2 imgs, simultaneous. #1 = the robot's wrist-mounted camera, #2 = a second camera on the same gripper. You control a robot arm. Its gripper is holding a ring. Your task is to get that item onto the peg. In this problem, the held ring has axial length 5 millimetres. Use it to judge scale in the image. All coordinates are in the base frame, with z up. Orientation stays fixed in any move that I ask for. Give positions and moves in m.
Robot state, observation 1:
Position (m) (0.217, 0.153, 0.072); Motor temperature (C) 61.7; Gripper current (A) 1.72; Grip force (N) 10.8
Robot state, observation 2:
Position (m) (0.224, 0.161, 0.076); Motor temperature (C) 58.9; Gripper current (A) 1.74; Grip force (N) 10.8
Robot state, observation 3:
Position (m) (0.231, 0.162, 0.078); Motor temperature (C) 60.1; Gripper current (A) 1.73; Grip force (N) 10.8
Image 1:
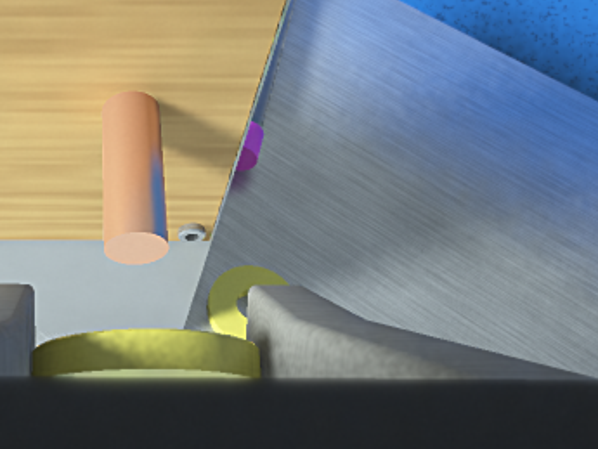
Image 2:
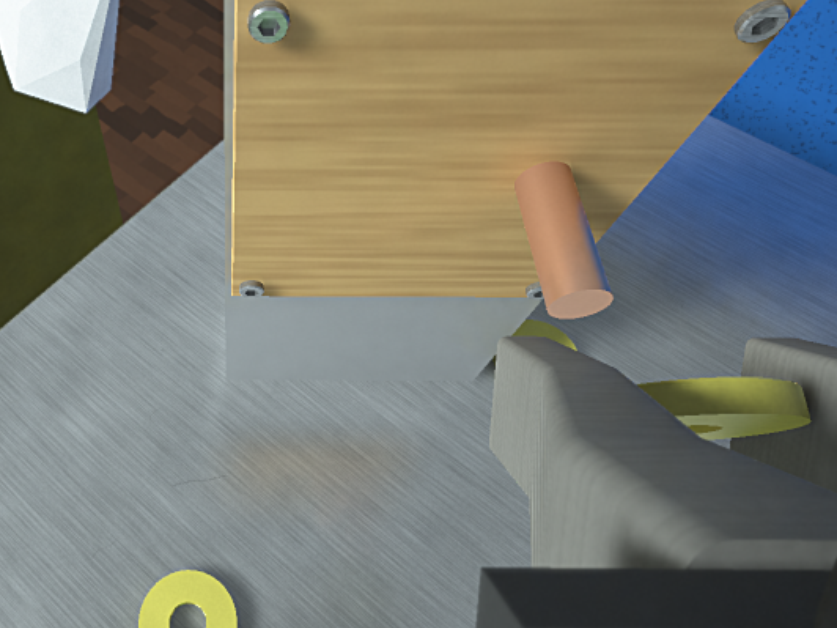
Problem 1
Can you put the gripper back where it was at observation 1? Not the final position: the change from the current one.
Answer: (-0.014, -0.009, -0.006)
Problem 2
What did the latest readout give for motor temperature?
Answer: 60.1 C
